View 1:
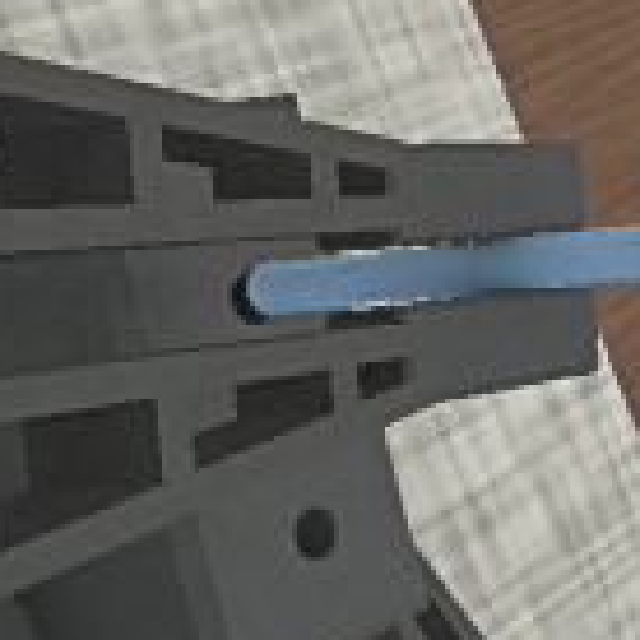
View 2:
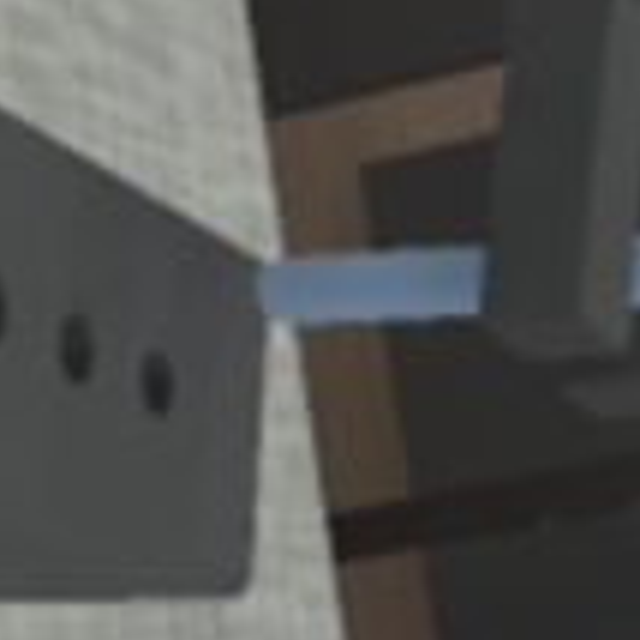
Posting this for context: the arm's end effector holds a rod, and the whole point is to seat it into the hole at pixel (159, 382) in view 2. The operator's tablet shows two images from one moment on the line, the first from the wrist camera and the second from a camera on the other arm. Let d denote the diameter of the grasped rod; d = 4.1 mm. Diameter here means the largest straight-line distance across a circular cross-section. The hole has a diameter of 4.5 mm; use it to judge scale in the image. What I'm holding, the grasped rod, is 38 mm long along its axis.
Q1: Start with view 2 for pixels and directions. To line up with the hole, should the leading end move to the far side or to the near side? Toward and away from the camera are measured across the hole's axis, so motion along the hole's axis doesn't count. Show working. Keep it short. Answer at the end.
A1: View 2: leading end at (266, 292), hole at (159, 382)
View 1: leading end at (260, 289), hole at (254, 298)
Let g be the gap along the axis, d the offset away from view 2's camera, and s the offset downward in view 2
s ≈ -5.3 mm
In view 2 it looks 7.0 mm out along the axis: 0.88 g + 0.47 d + 0.01 s = 7.0
In view 1 it looks -0.6 mm across the axis (down is positive): -0.96 d - 0.29 s = -0.6
Solving: g = 6.8 mm, d = 2.2 mm
So: Near side
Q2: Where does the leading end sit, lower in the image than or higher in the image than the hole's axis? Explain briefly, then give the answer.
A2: Leading end at (266, 292), hole at (159, 382)
Gap along the axis ≈ 6.8 mm
Pushed straight in, it lands at (171, 298)
Its miss has a component of 83.0 px toward the top of the picture
Scale that way ≈ 15.55 px/mm
Offset = 83.0 / 15.55 = 5.3 mm
So: Higher
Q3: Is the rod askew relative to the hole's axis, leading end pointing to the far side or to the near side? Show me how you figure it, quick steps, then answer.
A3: If it were straight, the rod would be seen about 65° from end-on
It's seen about 60° from end-on
Its tail end leans 65 - 60 = 5° to the near side, so its leading end points to the far side
So: Far side
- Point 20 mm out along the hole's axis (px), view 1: (443, 260)
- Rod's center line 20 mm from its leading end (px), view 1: (468, 269)
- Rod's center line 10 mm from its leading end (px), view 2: (404, 284)
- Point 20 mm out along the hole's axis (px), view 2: (449, 368)
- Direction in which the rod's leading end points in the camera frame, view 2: [-0.92, 0.06, 0.38]
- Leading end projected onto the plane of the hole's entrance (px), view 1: (197, 302)
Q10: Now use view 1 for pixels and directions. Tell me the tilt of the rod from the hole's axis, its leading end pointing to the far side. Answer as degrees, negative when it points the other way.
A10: -1
